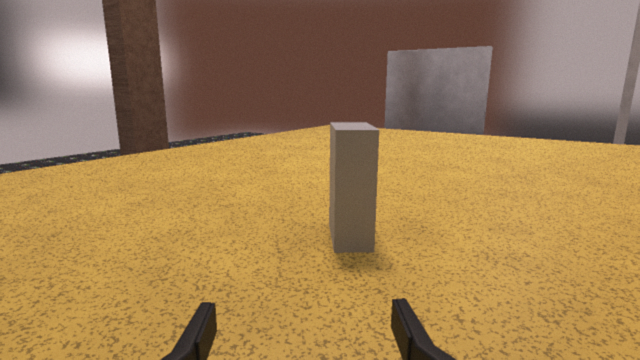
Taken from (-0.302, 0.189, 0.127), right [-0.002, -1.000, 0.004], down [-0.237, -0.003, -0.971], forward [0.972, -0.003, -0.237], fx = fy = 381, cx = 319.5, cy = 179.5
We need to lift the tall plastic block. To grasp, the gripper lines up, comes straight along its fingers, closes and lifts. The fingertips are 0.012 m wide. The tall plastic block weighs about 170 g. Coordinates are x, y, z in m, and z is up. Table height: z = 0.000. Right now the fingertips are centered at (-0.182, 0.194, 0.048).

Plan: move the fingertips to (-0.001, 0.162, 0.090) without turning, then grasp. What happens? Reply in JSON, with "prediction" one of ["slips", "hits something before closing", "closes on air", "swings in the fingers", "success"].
{"prediction": "success"}
